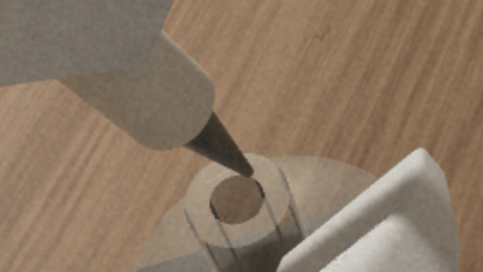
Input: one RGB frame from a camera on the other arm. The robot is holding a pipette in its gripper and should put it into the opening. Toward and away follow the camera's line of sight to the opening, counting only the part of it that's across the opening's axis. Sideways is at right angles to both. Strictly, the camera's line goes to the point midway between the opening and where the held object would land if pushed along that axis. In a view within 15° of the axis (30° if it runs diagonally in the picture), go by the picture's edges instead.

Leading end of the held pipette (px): [248, 172]
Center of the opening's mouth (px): [236, 199]
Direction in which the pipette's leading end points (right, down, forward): [0.33, 0.41, 0.85]
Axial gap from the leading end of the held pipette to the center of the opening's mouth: 9.2 mm
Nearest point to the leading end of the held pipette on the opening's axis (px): [219, 161]
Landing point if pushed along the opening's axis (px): [265, 210]
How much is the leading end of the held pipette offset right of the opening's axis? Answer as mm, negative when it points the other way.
2.7
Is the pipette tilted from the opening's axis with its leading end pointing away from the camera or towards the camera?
Away
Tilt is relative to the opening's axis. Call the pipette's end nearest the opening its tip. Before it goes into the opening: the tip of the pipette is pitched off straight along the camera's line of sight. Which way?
Away from the lens
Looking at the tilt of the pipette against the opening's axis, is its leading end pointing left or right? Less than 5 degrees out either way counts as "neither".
Right
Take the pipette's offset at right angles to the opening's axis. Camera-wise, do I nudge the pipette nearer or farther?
farther
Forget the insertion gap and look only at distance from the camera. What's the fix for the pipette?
Move it away from the camera.
